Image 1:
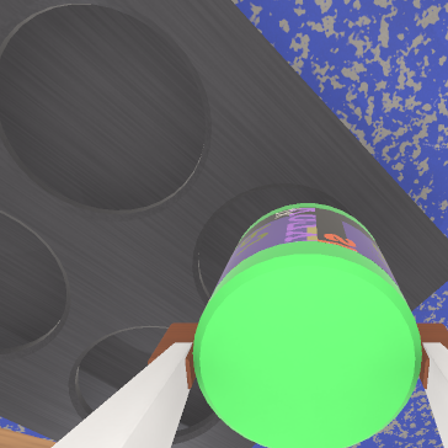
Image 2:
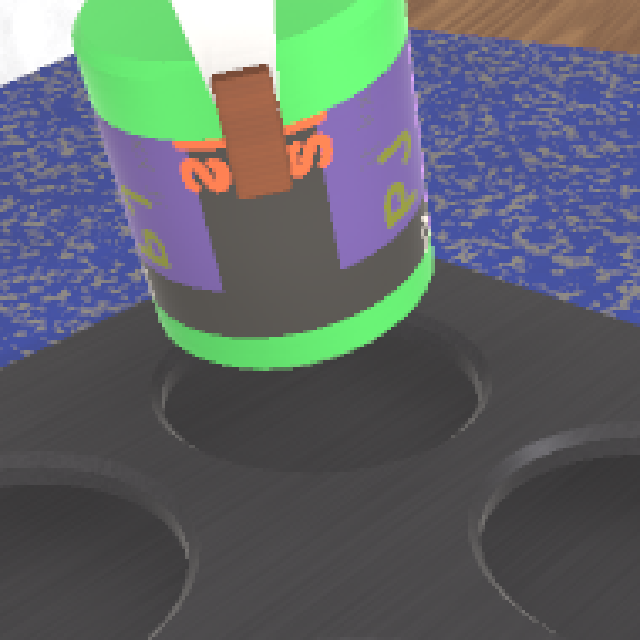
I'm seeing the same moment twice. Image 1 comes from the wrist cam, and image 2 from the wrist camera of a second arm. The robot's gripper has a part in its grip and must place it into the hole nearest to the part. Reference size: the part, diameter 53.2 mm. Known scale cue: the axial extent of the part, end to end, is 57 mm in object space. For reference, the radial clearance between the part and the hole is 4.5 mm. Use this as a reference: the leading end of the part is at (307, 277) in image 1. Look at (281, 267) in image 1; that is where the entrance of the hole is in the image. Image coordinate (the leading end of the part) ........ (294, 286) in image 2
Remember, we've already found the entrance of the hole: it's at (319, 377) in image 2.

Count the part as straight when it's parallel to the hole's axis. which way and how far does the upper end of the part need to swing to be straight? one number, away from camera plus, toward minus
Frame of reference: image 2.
+9°
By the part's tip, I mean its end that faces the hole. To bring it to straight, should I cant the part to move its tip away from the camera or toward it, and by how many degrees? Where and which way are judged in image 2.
Tip toward the camera, 9°
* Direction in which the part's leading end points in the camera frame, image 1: [0.00, -0.34, 0.94]
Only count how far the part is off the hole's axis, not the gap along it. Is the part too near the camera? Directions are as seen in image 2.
No
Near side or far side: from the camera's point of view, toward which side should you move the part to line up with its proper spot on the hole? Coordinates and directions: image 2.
Near side
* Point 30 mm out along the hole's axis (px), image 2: (315, 229)
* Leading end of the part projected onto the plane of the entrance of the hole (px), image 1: (300, 257)
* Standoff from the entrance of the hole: 15.8 mm
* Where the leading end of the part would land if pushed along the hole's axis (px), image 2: (297, 359)
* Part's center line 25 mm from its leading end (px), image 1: (307, 307)
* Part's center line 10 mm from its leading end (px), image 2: (285, 241)
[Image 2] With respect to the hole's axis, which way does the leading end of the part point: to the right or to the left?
Right
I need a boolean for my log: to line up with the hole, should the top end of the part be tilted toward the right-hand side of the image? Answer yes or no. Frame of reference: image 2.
yes
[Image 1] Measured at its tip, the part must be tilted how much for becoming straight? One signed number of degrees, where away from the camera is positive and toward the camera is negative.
-10°
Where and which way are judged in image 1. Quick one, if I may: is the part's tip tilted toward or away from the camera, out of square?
Away
